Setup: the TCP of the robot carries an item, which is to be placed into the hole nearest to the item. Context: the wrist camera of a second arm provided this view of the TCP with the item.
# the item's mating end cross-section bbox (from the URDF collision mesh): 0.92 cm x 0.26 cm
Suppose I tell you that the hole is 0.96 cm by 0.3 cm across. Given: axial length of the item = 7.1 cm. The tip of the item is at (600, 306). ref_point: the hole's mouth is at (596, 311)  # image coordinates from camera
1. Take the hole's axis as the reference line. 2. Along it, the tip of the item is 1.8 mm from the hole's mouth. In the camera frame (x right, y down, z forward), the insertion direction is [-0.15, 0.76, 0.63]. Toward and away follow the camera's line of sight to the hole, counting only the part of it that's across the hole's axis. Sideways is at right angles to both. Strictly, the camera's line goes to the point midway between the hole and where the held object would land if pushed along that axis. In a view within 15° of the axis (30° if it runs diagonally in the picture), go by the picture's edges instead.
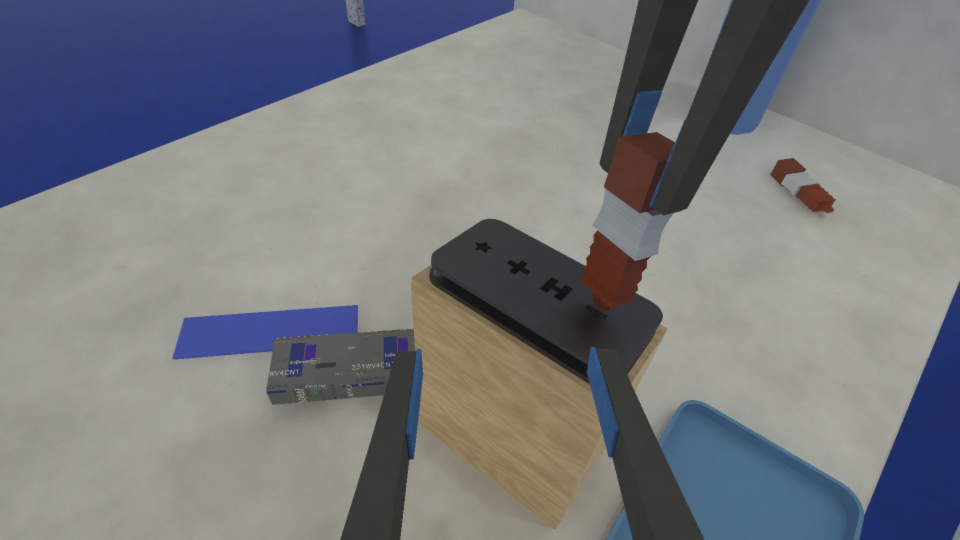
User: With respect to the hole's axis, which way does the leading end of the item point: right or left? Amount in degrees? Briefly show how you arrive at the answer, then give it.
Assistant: Leading end at (600, 306)
50 mm back along its center line: (638, 200)
If it were straight, that would be at (641, 203)
The difference has a component of 4.7 px left
At about 2.93 px/mm, that's 4.7 / 2.93 = 1.6 mm
Its tail end leans asin(1.6 / 50) = 2° that way, so its leading end points right
Answer: right, 2°
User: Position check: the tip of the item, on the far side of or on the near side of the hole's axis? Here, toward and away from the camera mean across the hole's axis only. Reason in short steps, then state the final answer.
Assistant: Leading end at (600, 306), hole at (596, 311)
Gap along the axis ≈ 1.8 mm
Pushed straight in, it lands at (599, 309)
Its miss has a component of 3.3 px to the far side
Scale that way ≈ 1.56 px/mm
Offset = 3.3 / 1.56 = 2.1 mm
Answer: far side
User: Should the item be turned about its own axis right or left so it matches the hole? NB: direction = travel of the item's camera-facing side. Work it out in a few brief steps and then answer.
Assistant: Across its leading end, its midline runs from (595, 301) to (605, 311)
Matched to the hole, that would run from (593, 302) to (607, 309)
So it's rolled about 23° left
Answer: right
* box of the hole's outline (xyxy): [584, 304, 608, 319]
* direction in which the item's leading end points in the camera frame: [-0.13, 0.79, 0.60]
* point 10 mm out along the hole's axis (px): (603, 293)
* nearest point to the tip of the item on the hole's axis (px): (597, 308)
